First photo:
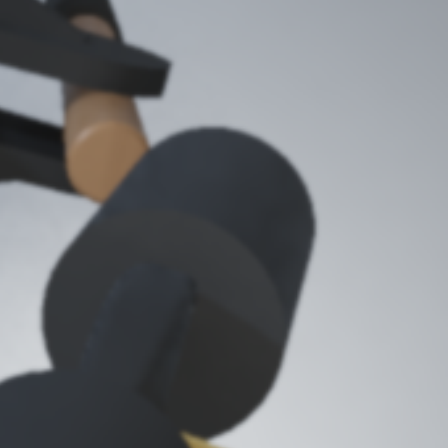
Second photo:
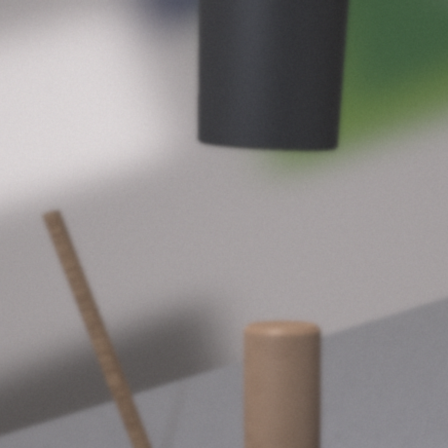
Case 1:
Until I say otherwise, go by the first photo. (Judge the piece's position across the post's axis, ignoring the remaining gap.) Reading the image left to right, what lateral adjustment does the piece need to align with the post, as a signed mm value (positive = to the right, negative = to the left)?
-6.5 mm
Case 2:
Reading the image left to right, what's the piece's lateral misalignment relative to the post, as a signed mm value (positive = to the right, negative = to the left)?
+6.5 mm
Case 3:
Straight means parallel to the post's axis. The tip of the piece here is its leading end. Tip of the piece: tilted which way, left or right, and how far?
12.9° to the right
